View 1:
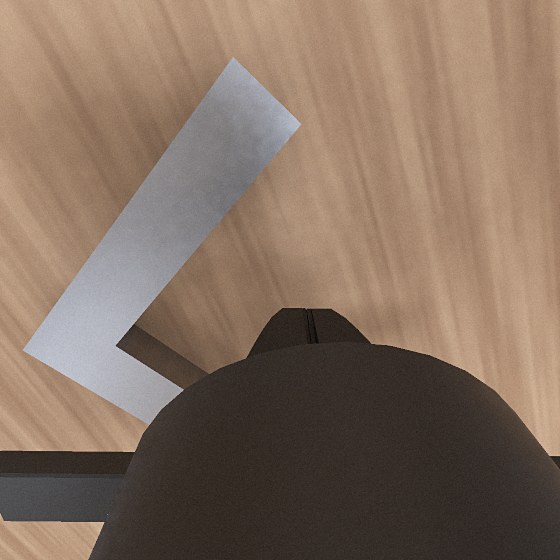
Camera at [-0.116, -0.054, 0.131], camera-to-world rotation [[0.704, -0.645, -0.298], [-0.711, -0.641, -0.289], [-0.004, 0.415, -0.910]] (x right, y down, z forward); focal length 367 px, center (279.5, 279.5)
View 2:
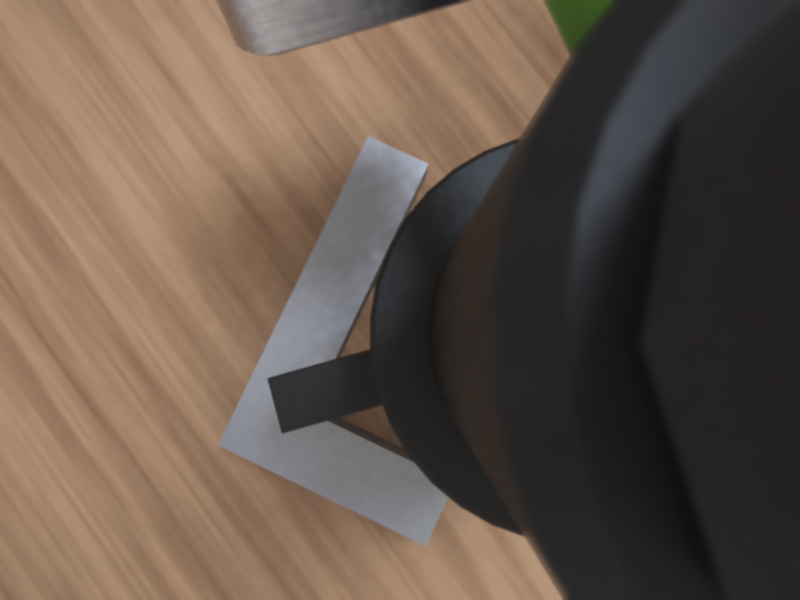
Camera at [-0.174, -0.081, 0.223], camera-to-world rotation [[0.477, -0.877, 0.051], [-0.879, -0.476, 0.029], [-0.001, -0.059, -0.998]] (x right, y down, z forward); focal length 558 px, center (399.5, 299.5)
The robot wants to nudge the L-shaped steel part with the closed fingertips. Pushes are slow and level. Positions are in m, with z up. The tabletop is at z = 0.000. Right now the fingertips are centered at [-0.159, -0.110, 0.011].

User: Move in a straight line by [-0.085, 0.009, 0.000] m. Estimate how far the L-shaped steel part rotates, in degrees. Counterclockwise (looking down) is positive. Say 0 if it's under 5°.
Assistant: -25

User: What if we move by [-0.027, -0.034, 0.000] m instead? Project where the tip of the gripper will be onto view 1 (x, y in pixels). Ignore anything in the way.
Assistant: [315, 404]

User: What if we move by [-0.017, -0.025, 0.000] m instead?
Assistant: [317, 378]

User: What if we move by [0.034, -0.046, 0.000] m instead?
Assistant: [450, 335]
